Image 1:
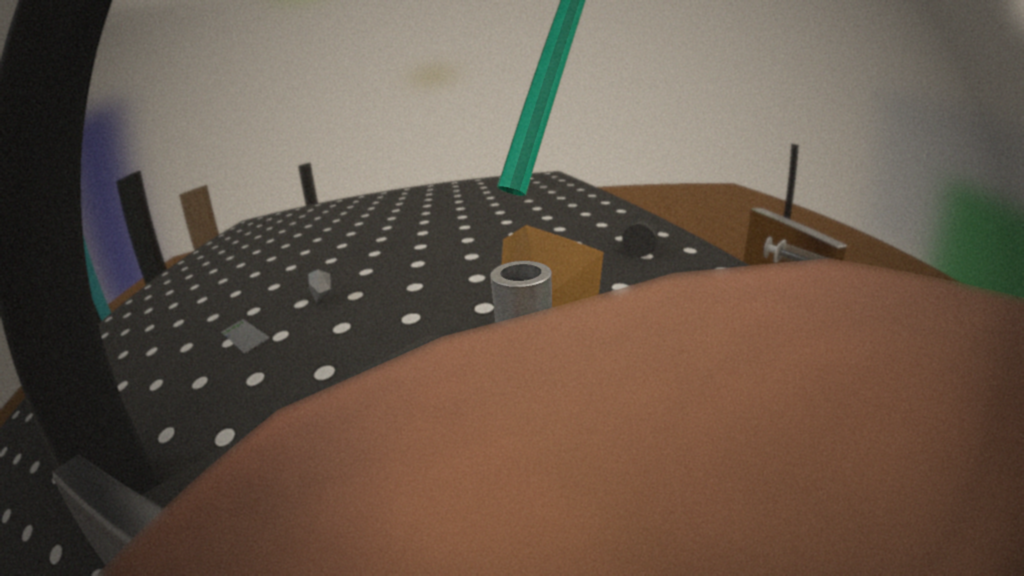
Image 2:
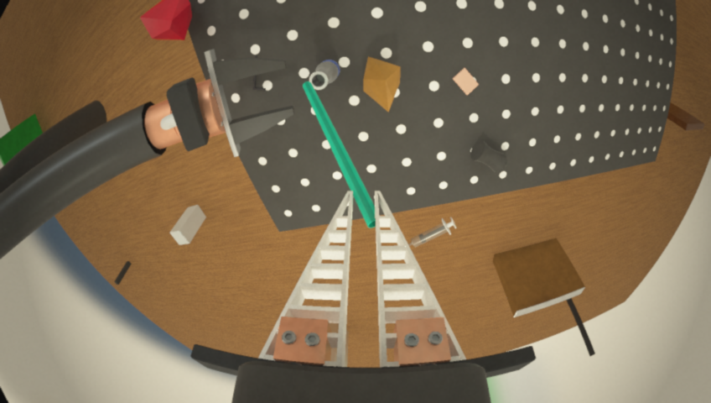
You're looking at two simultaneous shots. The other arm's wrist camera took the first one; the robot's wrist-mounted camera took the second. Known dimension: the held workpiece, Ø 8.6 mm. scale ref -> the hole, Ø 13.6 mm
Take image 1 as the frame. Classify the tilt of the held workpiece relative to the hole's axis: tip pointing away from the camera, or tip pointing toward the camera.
toward
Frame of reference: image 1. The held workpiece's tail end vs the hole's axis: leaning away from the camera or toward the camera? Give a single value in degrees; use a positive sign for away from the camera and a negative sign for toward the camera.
23.4
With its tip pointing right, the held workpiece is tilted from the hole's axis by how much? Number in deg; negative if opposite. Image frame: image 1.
-20.2
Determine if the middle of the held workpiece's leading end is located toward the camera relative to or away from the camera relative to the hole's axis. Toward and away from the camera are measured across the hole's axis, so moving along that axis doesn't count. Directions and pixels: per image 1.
toward
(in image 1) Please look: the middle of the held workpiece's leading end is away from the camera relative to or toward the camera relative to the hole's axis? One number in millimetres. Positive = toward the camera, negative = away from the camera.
5
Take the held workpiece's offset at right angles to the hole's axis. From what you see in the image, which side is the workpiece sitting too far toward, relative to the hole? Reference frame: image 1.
The left
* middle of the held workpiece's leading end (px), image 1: x=511, y=191
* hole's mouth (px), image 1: x=520, y=272
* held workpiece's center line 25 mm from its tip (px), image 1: x=535, y=115
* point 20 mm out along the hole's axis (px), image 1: x=517, y=212
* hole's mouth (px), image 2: x=318, y=80
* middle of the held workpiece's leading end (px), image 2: x=307, y=85
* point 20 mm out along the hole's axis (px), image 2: x=314, y=84
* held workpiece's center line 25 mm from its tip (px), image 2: x=313, y=98
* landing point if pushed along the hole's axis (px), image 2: x=313, y=80
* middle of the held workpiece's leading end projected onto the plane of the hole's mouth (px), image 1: x=517, y=279
